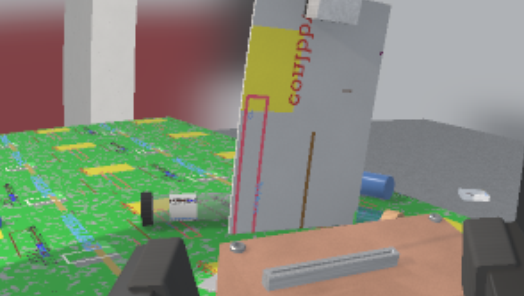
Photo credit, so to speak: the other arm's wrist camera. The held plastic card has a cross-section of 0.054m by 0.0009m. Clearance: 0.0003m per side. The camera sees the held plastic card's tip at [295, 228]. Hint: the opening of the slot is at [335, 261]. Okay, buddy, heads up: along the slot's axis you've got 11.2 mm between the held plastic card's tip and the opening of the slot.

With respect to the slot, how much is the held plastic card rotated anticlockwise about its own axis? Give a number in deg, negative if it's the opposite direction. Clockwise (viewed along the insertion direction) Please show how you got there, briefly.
Across its tip, its midline runs from [232, 234] to [351, 224]
Matched to the slot, that would run from [231, 233] to [352, 224]
So it's rolled about 1° anticlockwise
Answer: 1
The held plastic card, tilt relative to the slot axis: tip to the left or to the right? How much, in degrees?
3° right
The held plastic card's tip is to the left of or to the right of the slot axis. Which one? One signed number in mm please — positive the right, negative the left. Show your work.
Tip at [295, 228], slot at [335, 261]
Gap along the axis ≈ 11.2 mm
Pushed straight in, it lands at [291, 254]
Its miss has a component of 44.7 px to the left
Scale that way ≈ 2.62 px/mm
Offset = 44.7 / 2.62 = 17.1 mm
Answer: -17.1
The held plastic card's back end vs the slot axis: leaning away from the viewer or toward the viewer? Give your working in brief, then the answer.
If it were straight, the held plastic card would be seen about 60° from end-on
It's seen about 72° from end-on
Its back end leans 72 - 60 = 12° away from the viewer, so its tip points toward the viewer
Answer: away
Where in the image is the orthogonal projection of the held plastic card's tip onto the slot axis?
[340, 236]
